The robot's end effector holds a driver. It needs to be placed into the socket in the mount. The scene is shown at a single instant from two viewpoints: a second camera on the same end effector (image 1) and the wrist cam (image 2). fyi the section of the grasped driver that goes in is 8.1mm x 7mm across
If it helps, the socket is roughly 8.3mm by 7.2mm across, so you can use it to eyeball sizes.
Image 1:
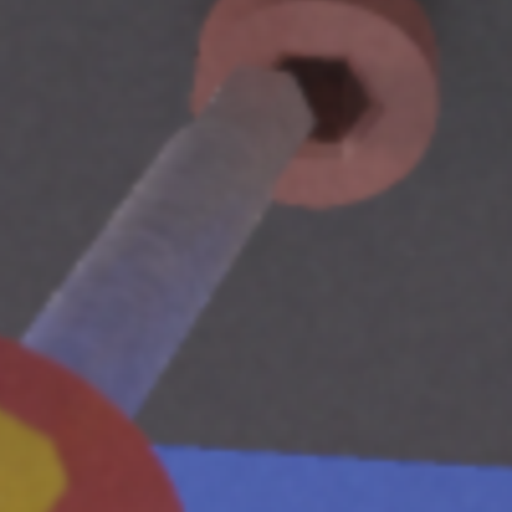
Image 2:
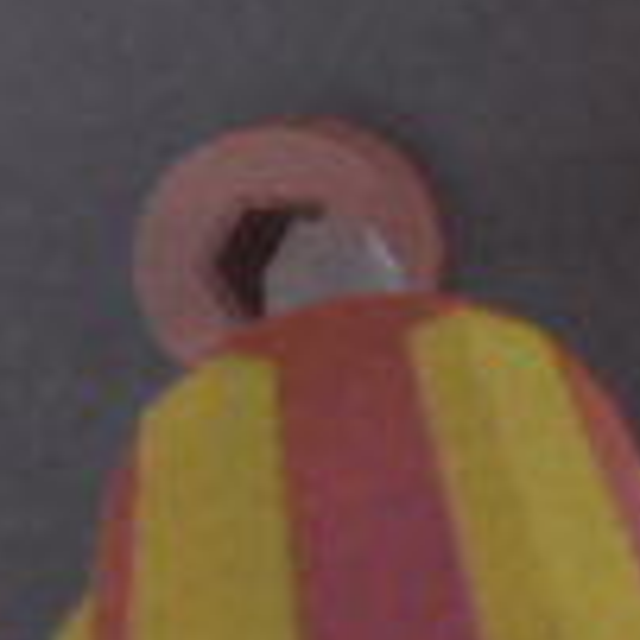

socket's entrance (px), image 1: [314, 106]
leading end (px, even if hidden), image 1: [263, 109]
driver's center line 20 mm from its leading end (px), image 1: [169, 245]
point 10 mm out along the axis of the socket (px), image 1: [308, 186]
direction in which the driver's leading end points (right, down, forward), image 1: [0.36, -0.53, 0.77]
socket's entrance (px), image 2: [277, 266]
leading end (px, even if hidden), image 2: [332, 272]
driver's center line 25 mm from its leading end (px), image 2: [352, 387]
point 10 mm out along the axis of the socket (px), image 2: [234, 297]
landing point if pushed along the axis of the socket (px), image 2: [336, 268]
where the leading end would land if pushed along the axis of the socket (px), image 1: [264, 101]

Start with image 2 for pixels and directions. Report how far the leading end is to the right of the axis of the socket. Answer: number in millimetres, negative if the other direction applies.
+3.6

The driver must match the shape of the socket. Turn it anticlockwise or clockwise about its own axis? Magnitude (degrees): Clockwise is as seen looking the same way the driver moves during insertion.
0 degrees

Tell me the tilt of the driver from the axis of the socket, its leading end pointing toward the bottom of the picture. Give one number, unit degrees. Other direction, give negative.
-5

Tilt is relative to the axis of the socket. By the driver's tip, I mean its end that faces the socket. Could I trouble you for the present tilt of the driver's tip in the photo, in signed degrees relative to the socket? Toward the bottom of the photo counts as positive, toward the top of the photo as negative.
-5°
